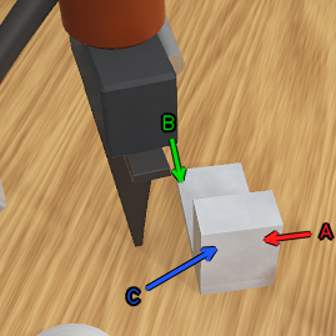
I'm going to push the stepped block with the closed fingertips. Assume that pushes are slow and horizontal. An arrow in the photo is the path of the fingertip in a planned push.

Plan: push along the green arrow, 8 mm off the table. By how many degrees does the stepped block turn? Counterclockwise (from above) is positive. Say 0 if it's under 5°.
0
